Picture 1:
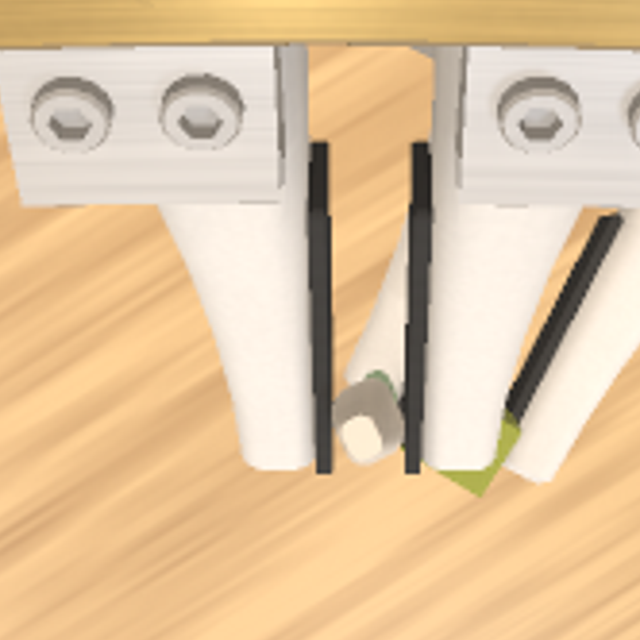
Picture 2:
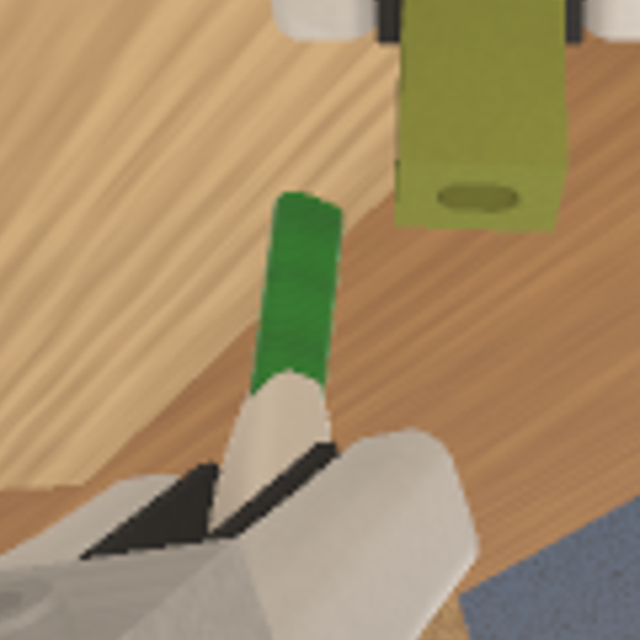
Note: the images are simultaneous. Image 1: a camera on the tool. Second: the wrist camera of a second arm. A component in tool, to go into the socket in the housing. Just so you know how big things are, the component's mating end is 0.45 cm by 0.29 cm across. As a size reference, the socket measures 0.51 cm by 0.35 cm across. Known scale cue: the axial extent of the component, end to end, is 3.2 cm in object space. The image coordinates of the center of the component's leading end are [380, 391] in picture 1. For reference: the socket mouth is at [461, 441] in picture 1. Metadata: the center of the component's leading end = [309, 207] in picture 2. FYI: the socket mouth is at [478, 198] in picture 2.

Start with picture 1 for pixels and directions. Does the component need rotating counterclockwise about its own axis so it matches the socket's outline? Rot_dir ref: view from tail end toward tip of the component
Yes
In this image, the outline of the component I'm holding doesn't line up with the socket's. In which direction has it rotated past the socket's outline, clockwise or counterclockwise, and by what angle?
Clockwise, 33°.
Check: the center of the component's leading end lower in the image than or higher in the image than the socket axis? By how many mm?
5.4 mm higher
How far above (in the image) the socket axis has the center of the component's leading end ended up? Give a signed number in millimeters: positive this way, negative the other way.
5.4
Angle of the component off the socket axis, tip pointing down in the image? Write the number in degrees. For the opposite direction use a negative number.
2
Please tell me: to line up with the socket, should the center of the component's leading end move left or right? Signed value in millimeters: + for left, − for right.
-8.5
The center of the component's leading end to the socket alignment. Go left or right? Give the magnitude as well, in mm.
8.5 mm right
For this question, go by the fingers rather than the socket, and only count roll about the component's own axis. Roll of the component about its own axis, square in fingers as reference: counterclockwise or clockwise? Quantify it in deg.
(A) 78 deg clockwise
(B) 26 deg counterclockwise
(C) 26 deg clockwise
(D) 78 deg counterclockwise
B
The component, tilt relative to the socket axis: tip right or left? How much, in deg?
3 deg right
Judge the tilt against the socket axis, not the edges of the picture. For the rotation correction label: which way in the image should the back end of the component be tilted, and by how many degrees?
Right, 3°
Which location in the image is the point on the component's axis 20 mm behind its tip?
[369, 417]
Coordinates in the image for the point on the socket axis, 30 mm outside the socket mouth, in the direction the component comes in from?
[482, 505]
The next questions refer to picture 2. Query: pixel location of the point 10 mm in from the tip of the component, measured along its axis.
[291, 360]
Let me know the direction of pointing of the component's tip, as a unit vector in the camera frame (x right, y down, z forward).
[0.07, -0.83, 0.56]
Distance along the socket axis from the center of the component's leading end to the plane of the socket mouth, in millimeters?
1.2 mm
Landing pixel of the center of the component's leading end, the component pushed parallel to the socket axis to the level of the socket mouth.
[310, 189]
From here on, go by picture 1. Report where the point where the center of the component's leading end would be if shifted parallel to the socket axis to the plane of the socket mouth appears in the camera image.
[380, 389]
